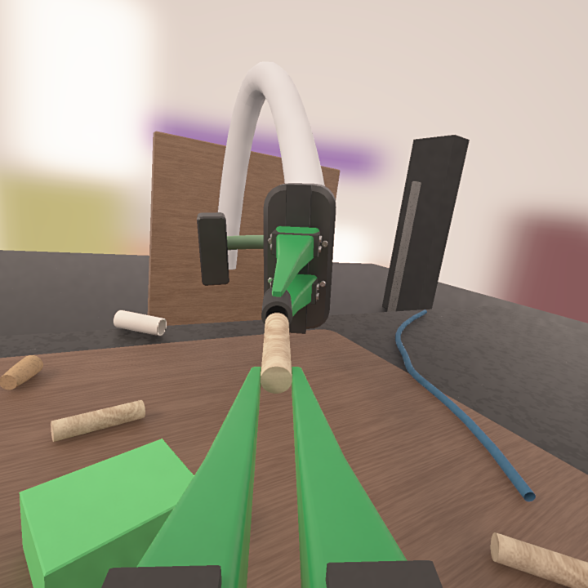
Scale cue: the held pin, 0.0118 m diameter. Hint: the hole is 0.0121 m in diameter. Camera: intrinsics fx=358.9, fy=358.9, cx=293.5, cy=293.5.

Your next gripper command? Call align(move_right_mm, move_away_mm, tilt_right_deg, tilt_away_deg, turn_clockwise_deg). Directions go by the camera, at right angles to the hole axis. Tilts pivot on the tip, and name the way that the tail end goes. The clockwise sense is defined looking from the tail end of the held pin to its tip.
align(0.0, 0.0, 0, 0, 0)

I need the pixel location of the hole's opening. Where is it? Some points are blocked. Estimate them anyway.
[277, 316]

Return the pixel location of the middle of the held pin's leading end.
[276, 323]

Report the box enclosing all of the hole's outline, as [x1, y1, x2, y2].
[265, 305, 288, 326]

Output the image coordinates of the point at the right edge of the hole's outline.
[288, 316]

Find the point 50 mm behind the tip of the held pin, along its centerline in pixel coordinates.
[276, 379]

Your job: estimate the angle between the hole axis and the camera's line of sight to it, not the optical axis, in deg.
23 degrees

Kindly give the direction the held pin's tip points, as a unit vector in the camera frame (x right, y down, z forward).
[-0.04, -0.34, 0.94]

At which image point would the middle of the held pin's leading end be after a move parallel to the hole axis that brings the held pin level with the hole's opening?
[277, 316]

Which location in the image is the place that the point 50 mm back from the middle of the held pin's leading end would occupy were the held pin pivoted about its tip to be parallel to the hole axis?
[276, 379]

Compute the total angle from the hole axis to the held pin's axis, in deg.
0 degrees
